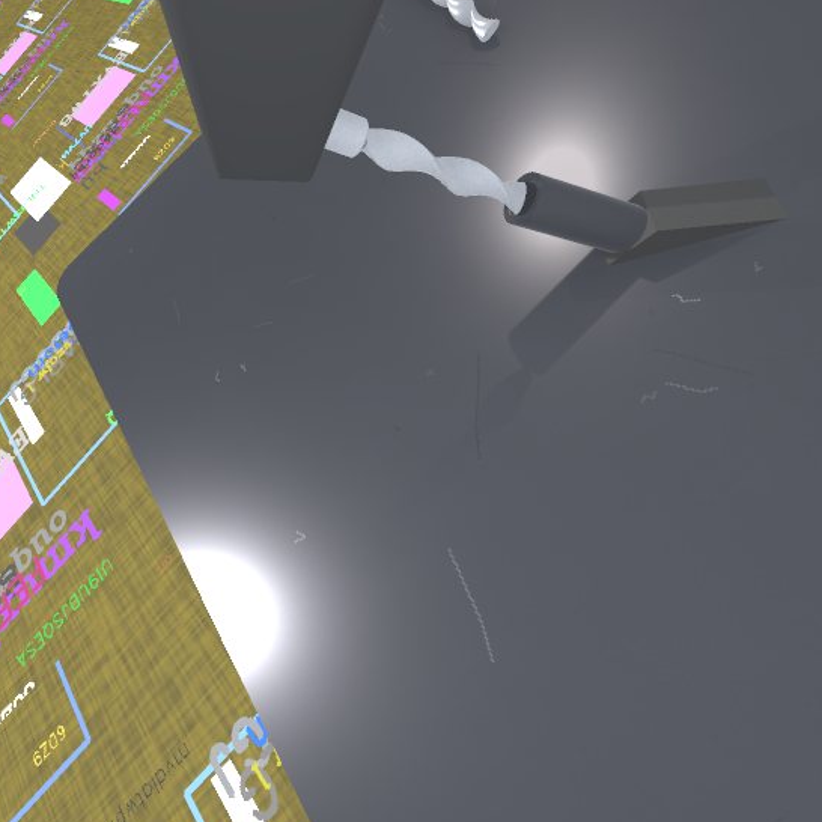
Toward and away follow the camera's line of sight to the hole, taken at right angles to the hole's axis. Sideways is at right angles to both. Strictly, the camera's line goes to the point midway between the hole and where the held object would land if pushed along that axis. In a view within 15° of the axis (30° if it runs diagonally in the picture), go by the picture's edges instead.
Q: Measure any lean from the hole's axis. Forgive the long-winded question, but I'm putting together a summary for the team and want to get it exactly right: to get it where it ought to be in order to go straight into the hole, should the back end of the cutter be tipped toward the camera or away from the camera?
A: Away
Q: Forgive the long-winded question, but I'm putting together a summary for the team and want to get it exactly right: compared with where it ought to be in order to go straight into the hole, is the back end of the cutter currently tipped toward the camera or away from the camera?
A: Toward
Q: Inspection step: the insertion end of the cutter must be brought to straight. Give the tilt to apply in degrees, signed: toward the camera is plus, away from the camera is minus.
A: 4°
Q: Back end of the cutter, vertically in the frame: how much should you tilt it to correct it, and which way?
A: 3°, down
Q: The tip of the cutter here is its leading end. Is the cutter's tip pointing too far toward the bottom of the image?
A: Yes
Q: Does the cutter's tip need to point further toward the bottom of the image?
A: No
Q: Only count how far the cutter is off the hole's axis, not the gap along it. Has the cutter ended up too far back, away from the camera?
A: No
